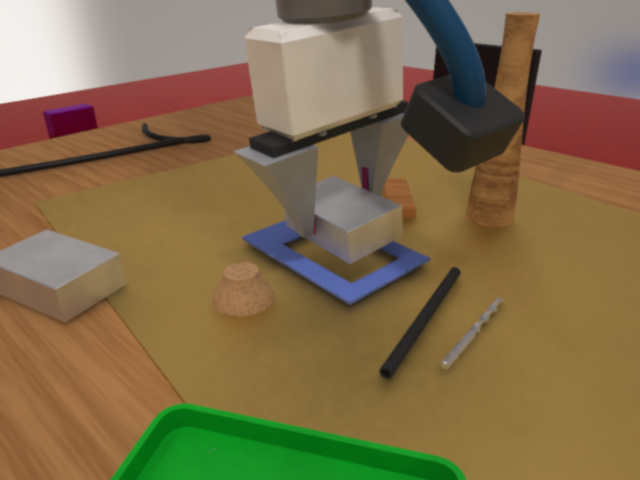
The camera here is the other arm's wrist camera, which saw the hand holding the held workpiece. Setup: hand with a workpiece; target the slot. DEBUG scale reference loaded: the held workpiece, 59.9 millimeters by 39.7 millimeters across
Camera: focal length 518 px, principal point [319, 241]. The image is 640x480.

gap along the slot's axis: 11.7 mm
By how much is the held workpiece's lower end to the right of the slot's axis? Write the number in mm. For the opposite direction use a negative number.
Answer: 1.4
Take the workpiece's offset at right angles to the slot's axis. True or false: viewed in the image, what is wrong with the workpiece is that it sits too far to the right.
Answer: True
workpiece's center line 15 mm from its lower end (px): [340, 209]
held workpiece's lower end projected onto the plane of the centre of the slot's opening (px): [342, 248]
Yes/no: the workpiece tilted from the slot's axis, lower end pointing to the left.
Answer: no
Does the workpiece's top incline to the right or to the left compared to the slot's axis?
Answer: left
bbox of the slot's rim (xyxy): [282, 222, 400, 281]
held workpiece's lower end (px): [342, 231]
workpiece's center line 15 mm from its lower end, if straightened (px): [342, 208]
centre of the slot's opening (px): [339, 249]
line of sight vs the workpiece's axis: 59°
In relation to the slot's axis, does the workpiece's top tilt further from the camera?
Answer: no
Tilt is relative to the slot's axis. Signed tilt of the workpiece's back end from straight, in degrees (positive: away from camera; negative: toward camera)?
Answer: -4°
